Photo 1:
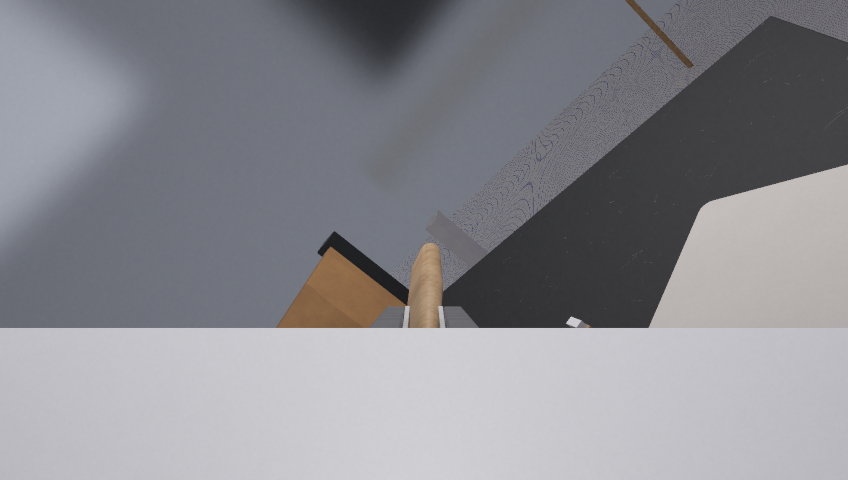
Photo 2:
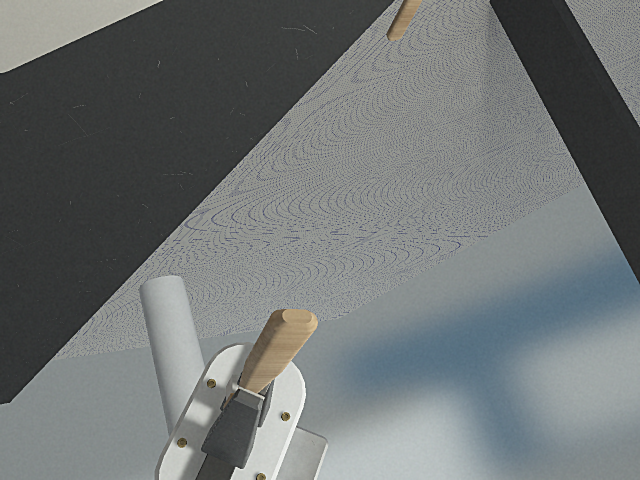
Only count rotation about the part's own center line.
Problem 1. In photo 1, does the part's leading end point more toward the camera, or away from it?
Away
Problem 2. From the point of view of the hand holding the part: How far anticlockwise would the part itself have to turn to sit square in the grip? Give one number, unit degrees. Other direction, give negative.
25
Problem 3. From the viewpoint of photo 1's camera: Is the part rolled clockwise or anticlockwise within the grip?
Clockwise
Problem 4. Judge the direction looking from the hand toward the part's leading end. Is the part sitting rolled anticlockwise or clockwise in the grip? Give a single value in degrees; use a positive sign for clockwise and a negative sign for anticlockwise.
25
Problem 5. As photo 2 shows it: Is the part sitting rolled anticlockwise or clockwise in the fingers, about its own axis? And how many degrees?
Anticlockwise, 25°
